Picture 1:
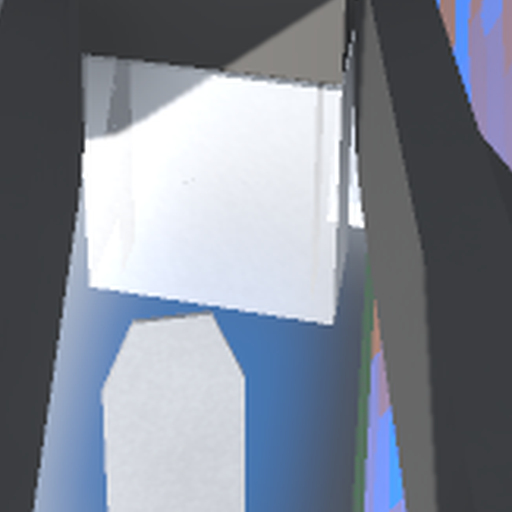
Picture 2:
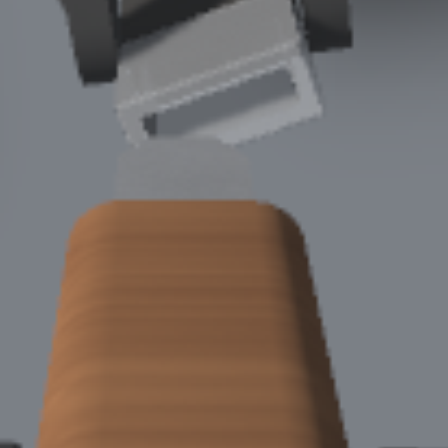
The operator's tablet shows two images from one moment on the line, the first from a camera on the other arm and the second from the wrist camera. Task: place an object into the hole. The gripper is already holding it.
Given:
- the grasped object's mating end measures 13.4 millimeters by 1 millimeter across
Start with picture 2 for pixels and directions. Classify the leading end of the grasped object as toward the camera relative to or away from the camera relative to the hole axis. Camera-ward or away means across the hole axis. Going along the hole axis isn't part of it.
away

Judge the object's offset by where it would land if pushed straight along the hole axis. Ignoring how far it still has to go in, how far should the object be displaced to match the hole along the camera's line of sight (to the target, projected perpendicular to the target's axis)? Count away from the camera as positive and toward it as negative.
-1.0 mm

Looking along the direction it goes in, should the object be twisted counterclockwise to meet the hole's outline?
Yes.

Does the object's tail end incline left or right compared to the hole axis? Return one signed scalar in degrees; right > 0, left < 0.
0

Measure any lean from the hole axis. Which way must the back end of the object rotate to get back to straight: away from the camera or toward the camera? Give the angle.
Away from the camera, 3°

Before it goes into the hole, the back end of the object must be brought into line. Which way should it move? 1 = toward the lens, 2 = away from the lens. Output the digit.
2

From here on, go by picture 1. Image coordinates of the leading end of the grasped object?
(172, 317)

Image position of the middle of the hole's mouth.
(220, 271)

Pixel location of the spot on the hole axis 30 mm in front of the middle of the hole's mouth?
(221, 509)

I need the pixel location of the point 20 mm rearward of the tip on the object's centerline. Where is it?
(176, 482)

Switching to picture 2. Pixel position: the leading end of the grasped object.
(182, 139)

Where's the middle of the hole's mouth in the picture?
(221, 111)

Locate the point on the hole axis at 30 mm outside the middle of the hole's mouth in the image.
(230, 209)

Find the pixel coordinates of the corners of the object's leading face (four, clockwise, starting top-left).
(148, 136), (216, 137), (216, 141), (148, 141)

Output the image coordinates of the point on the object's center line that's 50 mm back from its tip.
(187, 312)

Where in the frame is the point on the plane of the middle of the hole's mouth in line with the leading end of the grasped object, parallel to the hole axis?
(181, 121)

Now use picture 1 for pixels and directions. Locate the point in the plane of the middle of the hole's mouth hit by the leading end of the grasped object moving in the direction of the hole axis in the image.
(171, 266)

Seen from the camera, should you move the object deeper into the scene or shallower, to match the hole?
Shallower

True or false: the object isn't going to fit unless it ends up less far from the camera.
True
